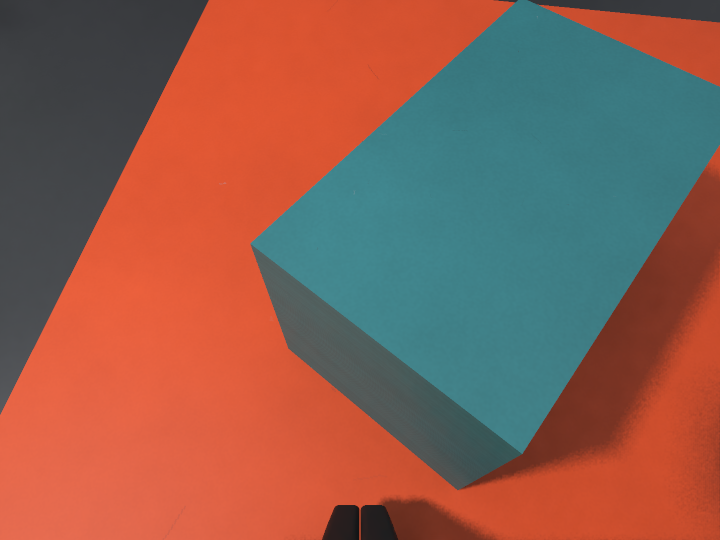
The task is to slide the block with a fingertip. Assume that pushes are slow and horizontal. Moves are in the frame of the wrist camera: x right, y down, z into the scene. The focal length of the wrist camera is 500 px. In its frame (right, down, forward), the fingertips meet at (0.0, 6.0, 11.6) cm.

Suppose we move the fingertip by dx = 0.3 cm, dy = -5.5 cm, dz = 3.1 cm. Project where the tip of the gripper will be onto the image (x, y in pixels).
(370, 286)

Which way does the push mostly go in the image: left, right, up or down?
up

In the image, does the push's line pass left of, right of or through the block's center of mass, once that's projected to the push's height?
Left of it

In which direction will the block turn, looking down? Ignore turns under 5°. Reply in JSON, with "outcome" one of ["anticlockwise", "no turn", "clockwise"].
{"outcome": "clockwise"}
